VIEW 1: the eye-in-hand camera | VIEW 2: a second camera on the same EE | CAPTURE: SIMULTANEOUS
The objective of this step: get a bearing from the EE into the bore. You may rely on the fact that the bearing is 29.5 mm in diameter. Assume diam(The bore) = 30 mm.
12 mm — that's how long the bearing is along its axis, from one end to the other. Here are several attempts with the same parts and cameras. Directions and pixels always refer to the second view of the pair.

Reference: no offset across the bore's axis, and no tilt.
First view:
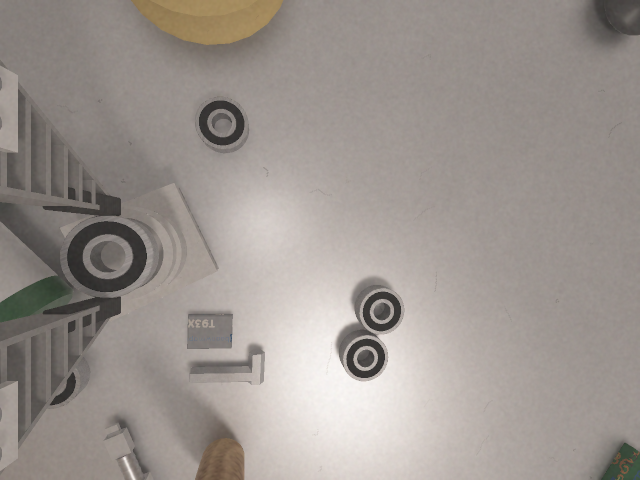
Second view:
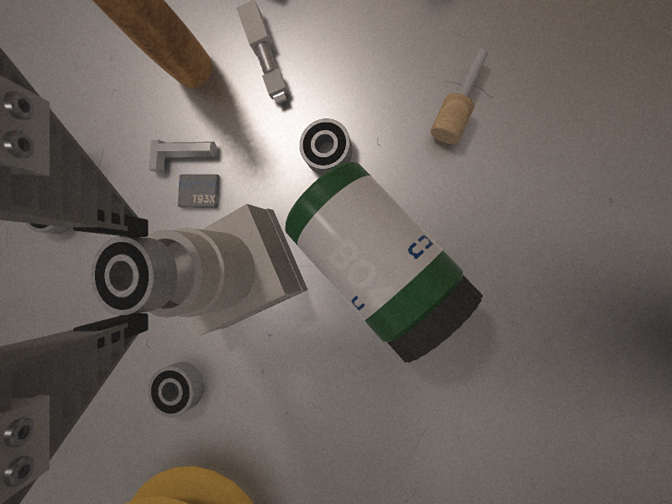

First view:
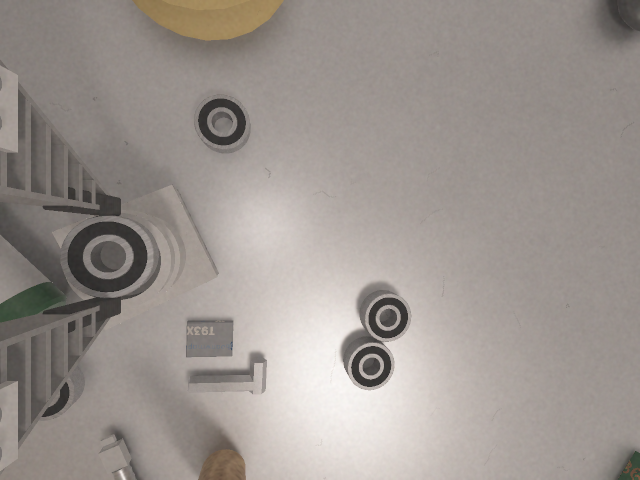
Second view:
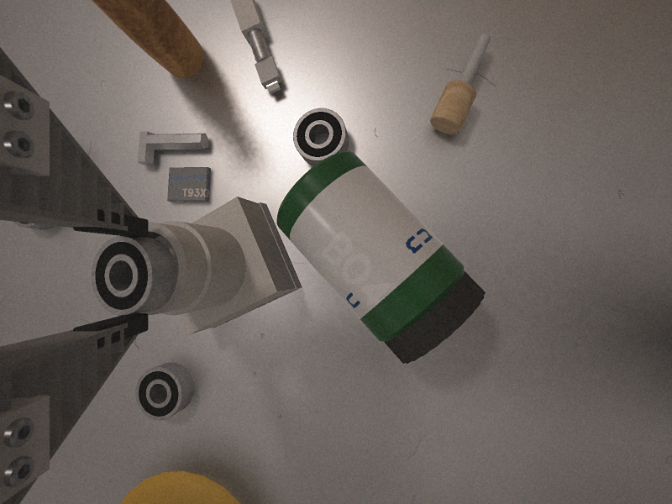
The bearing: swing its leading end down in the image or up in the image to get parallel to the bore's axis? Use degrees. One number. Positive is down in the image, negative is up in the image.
-1
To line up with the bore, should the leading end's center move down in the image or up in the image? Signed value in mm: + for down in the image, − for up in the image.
-2
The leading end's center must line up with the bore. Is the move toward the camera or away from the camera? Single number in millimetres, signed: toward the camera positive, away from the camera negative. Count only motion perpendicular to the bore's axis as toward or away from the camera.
0
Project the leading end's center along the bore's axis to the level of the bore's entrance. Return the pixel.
(148, 274)

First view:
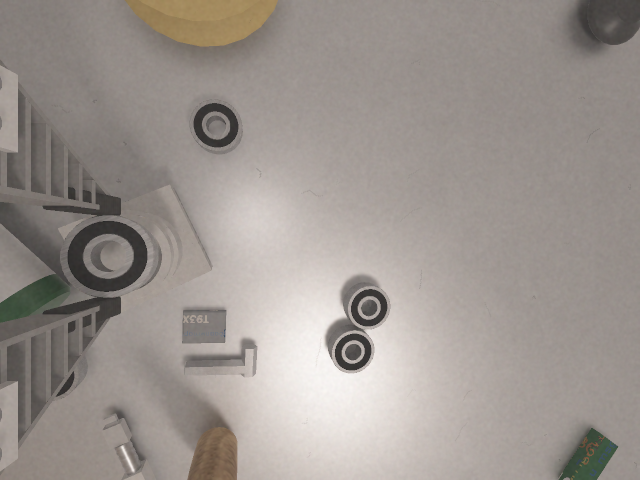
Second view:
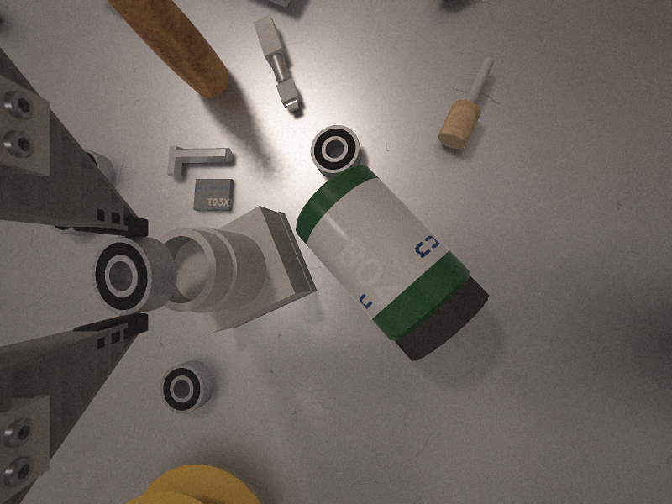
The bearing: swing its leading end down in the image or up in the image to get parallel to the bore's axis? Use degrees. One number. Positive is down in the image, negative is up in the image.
4
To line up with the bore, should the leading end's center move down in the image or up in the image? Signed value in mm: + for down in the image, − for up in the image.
-2
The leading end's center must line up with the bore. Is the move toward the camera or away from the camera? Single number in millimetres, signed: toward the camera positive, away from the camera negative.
1
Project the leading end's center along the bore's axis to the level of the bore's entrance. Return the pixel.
(178, 273)

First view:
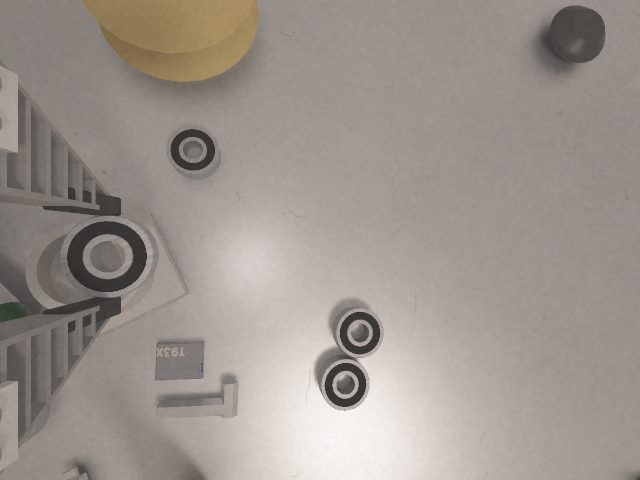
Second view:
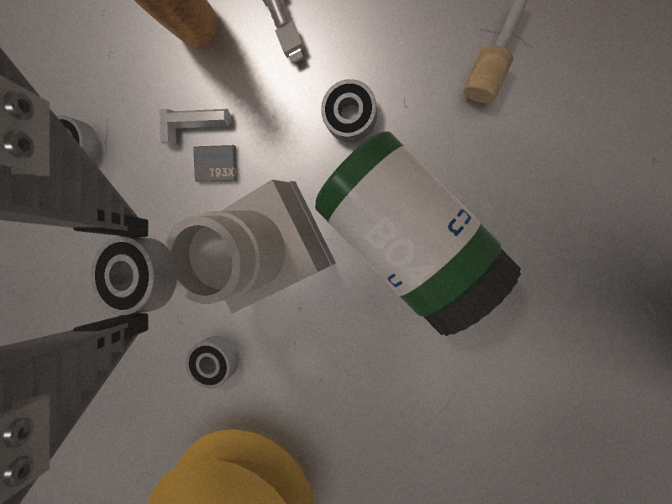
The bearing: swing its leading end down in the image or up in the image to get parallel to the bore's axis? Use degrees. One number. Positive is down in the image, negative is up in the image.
-8
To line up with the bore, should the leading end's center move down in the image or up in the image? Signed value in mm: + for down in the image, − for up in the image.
0
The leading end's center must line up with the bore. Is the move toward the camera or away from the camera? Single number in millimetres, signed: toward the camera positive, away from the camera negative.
17
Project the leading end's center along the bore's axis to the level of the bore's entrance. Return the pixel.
(169, 269)

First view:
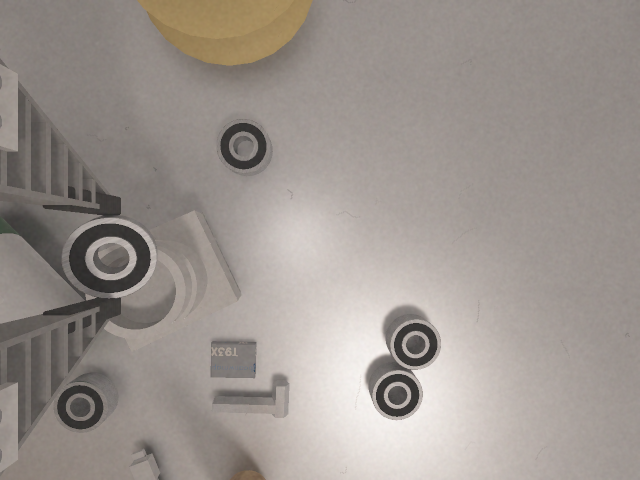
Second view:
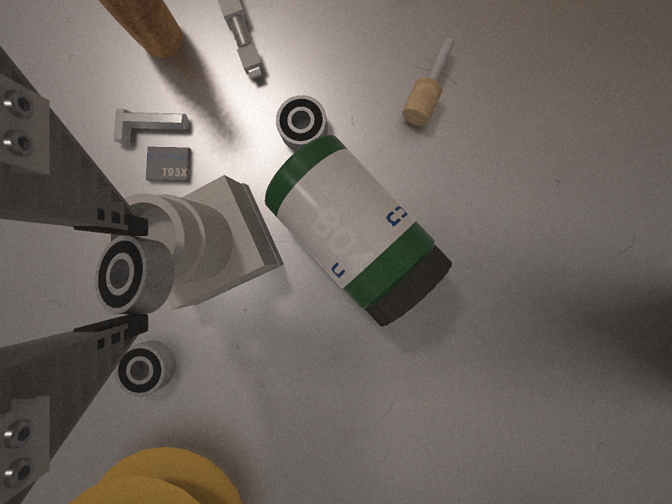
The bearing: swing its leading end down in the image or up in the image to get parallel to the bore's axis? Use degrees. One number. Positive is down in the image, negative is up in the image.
-8
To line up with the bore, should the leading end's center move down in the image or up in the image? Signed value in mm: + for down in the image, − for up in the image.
-16
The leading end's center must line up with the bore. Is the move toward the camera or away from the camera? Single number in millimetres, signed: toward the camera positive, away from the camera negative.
-6
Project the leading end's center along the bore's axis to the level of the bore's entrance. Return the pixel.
(156, 276)

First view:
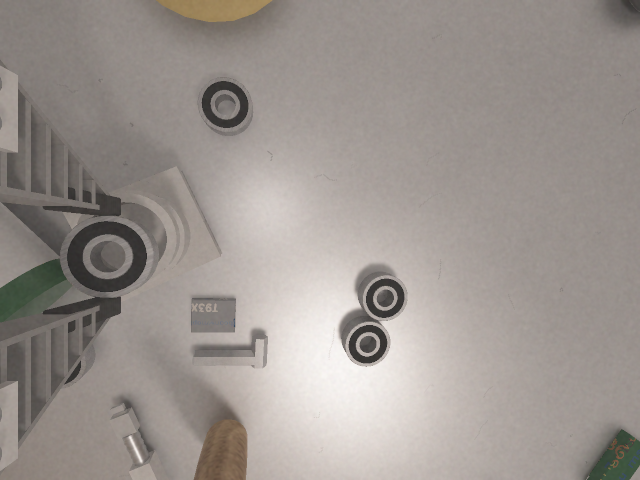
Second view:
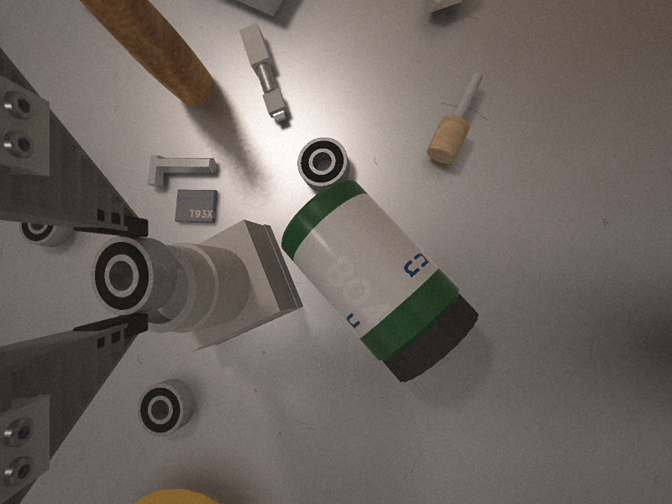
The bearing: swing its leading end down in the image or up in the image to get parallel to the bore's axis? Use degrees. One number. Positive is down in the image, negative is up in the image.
3
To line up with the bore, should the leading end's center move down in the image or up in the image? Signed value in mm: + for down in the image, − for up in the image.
6
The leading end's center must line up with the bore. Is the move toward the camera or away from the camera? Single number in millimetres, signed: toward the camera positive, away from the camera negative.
-2
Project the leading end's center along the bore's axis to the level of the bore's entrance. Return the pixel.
(161, 274)
